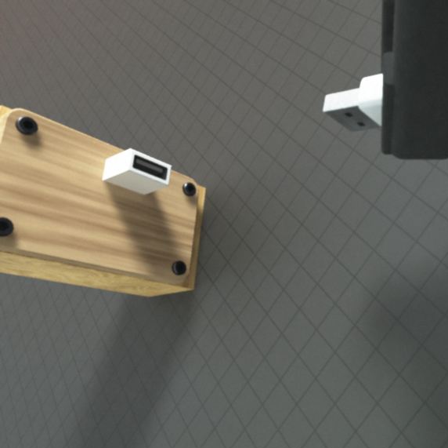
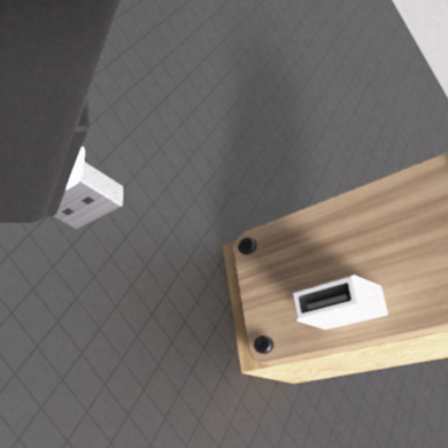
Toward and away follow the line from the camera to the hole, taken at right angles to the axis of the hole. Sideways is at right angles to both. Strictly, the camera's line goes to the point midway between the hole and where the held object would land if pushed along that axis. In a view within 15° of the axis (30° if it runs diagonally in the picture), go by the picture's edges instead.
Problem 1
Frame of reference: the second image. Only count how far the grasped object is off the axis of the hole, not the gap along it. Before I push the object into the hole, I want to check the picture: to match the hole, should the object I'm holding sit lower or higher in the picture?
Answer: lower

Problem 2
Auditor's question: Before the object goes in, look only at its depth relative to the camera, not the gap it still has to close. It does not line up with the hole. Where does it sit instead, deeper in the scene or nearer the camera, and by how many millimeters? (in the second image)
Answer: Deeper in the scene, 4 mm

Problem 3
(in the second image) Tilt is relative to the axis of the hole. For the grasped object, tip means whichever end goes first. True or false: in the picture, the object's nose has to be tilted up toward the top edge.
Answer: True

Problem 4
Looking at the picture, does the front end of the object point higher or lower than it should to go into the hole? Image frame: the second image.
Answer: lower

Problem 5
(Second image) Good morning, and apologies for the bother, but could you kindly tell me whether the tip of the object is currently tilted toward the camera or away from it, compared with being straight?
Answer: Toward
